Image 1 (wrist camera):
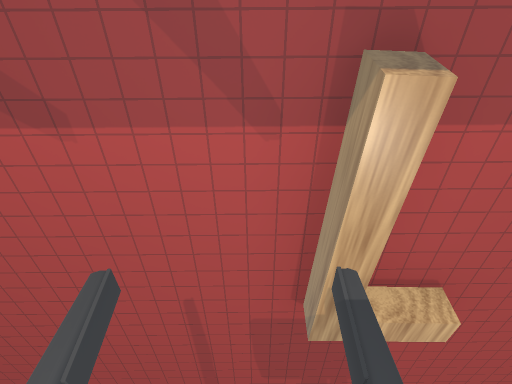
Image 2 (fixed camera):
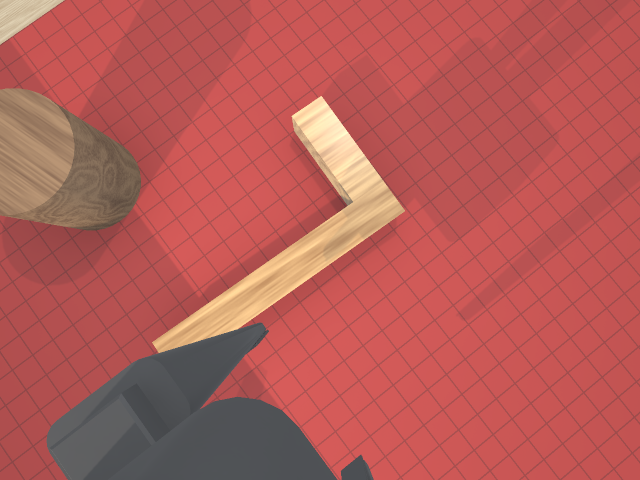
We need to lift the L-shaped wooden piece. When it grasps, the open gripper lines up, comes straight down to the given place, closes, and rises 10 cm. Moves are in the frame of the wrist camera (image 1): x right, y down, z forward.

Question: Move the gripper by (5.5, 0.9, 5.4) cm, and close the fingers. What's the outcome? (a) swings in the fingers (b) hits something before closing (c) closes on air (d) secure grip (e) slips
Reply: d

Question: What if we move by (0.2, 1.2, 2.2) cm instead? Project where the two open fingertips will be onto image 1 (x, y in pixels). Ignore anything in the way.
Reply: (144, 294) and (325, 292)

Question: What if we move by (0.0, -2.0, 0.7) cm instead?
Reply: (124, 216) and (329, 214)
